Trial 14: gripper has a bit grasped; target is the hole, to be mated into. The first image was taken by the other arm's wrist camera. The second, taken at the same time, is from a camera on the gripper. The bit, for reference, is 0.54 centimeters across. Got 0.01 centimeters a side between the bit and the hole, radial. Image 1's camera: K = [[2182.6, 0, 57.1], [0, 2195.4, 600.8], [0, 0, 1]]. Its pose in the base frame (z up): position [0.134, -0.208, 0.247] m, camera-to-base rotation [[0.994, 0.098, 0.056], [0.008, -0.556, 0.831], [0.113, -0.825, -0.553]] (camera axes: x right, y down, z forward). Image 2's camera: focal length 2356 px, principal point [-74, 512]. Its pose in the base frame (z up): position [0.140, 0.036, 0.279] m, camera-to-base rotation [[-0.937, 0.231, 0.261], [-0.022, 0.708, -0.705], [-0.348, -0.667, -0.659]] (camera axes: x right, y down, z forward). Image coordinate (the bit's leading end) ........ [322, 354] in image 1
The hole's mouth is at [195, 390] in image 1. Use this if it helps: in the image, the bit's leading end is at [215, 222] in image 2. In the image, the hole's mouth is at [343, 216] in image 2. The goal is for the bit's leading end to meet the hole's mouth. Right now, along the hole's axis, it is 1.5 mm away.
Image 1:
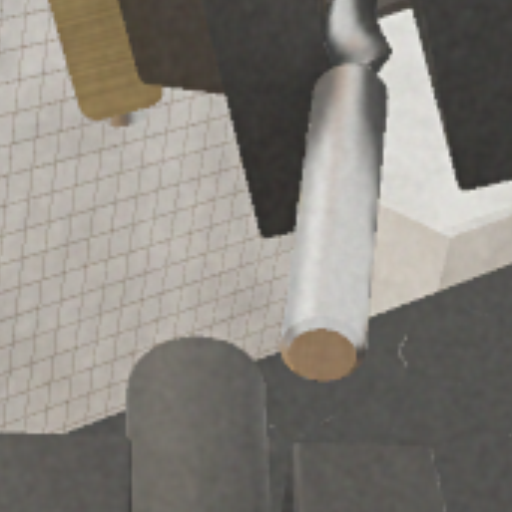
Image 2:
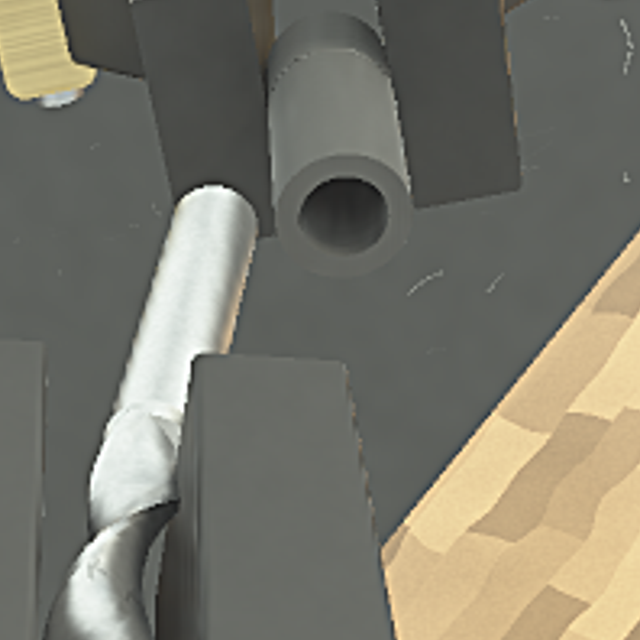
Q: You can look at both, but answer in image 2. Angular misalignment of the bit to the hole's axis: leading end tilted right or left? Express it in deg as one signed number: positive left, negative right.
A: -7
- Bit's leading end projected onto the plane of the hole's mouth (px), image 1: [323, 369]
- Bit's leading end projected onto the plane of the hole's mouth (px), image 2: [215, 211]
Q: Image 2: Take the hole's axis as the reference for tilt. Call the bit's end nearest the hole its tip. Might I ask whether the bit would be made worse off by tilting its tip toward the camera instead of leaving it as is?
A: No
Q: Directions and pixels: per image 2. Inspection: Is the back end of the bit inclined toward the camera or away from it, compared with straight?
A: The back end is inclined 2° toward the camera.
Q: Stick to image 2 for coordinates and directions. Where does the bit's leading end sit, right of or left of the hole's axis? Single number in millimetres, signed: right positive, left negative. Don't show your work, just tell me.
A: -8.1
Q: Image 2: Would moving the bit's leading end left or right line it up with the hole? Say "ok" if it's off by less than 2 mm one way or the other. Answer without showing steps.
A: Right
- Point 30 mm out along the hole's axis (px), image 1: [190, 122]
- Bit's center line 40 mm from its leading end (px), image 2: [119, 568]
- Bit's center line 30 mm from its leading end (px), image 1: [352, 79]
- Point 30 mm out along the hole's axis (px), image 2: [373, 469]
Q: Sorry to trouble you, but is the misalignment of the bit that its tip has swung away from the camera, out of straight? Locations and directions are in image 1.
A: Yes
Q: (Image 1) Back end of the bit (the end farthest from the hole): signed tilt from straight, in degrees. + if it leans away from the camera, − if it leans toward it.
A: -2°
